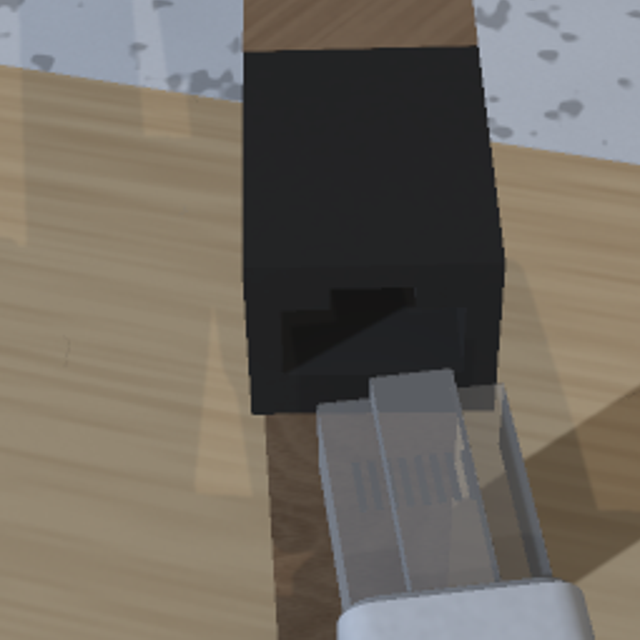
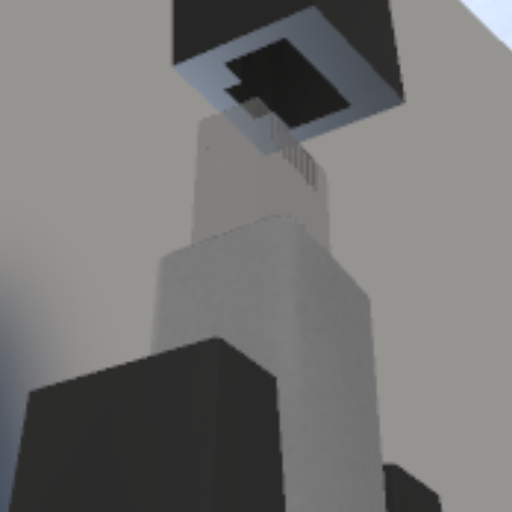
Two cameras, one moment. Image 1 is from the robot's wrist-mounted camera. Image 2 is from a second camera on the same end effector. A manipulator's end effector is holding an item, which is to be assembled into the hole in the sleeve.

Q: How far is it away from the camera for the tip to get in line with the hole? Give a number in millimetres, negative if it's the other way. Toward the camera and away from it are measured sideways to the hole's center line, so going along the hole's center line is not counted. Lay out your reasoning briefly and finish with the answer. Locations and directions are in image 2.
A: Image 2: tip at (262, 146), hole at (288, 84)
Image 1: tip at (409, 421), hole at (372, 342)
Let g be the gap along the axis, d the offset away from image 2's camera, and s the offset to the right in image 2
s ≈ -2.8 mm
In image 2 it looks 5.6 mm out along the axis: 0.77 g + 0.63 d + 0.01 s = 5.6
In image 1 it looks 5.0 mm out along the axis: 0.8 g - 0.32 d + 0.5 s = 5.0
Solving: g = 7.8 mm, d = -0.6 mm
So: +0.6

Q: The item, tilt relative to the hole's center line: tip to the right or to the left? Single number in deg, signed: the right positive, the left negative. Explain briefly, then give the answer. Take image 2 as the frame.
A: Tip at (262, 146)
20 mm back along its center line: (262, 330)
If it were straight, that would be at (273, 346)
The difference has a component of 10.2 px to the left
At about 12.4 px/mm, that's 10.2 / 12.4 = 0.8 mm
Its rear end leans asin(0.8 / 20) = 2° that way, so its tip points to the right
So: +2

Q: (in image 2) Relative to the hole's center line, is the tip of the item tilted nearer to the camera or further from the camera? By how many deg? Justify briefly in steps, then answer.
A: If it were straight, the item would be seen about 53° from end-on
It's seen about 47° from end-on
Its rear end leans 53 - 47 = 6° nearer to the camera, so its tip points further from the camera
So: further, 6 deg
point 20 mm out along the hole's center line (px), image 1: (388, 618)
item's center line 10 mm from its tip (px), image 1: (438, 565)
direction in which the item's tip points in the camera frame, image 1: [-0.09, -0.68, 0.73]
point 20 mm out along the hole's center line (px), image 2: (301, 266)
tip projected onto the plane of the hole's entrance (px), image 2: (259, 81)
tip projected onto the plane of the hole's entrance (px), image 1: (401, 322)
